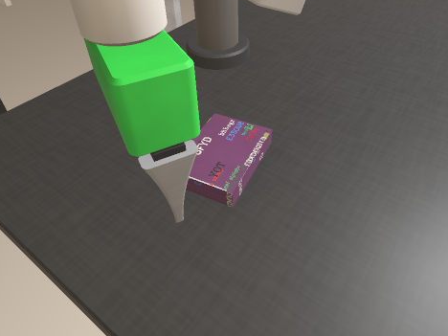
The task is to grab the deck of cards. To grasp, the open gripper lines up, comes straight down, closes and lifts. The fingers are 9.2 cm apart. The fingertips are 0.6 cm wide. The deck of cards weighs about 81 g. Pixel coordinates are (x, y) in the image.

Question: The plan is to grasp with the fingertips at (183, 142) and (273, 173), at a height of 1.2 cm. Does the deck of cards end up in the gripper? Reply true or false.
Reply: true
